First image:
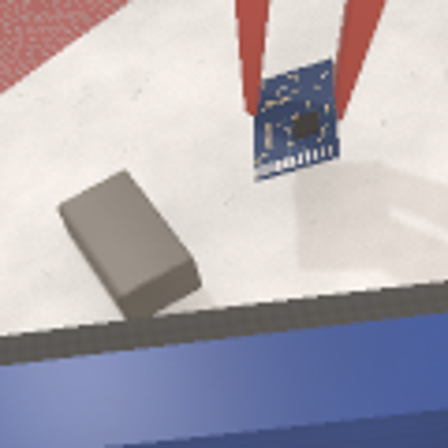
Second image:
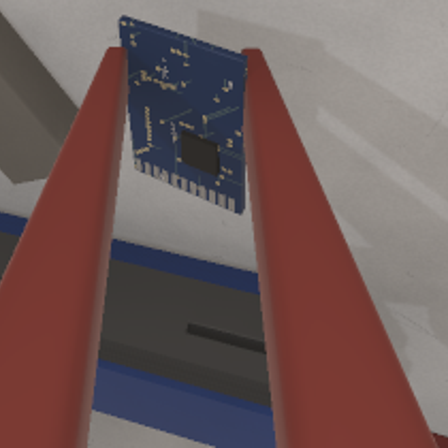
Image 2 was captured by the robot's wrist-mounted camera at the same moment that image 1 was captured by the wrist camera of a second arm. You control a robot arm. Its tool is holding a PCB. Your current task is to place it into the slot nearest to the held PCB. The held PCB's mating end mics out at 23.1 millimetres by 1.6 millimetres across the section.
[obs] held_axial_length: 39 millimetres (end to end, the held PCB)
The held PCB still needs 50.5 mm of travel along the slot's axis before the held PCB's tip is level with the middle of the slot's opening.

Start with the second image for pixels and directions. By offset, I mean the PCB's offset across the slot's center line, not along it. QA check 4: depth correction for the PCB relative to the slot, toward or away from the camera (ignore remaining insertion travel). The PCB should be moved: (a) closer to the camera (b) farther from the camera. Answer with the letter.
a

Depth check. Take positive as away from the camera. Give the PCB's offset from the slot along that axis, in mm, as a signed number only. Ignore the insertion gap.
+3.1

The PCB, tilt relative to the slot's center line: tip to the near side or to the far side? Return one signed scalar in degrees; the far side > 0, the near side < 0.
0.0

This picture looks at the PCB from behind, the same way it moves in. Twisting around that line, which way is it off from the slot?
Clockwise.

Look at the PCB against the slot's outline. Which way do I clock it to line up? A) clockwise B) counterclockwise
B

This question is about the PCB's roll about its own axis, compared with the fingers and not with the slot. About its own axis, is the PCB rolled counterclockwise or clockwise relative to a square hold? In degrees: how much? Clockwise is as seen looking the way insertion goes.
27.5° clockwise
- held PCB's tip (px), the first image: (296, 168)
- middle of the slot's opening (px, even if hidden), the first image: (345, 314)
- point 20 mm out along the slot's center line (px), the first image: (341, 249)
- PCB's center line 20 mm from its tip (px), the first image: (295, 117)
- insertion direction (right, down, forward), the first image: [0.07, 0.80, -0.60]
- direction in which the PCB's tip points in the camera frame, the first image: [0.07, 0.80, -0.60]
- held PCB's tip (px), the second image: (188, 189)
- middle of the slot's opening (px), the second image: (237, 339)
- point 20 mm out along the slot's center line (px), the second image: (238, 291)
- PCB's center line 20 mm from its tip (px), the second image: (184, 118)
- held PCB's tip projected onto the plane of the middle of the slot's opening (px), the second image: (195, 325)
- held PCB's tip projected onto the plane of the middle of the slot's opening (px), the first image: (301, 320)

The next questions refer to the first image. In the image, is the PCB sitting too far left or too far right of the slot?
Left
